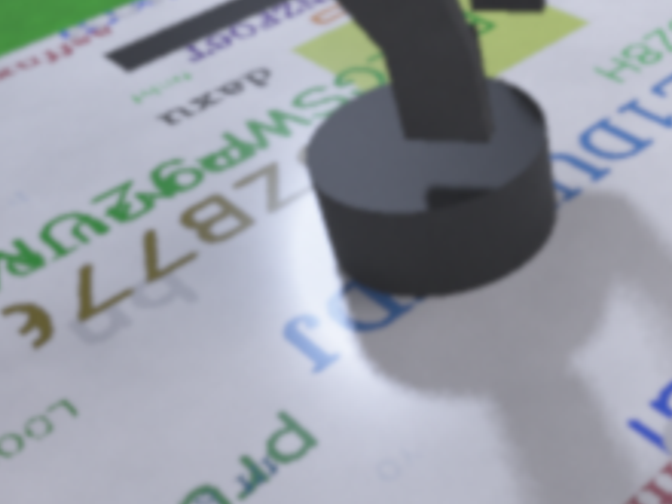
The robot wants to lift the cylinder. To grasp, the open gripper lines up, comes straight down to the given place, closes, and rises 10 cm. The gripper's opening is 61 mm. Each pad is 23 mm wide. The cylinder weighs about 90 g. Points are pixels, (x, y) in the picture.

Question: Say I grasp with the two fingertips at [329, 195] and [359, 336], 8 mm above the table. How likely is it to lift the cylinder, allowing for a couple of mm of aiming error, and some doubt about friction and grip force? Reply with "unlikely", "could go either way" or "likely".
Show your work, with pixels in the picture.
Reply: Way in: a finger hits the cylinder at [351, 124].
Answer: unlikely
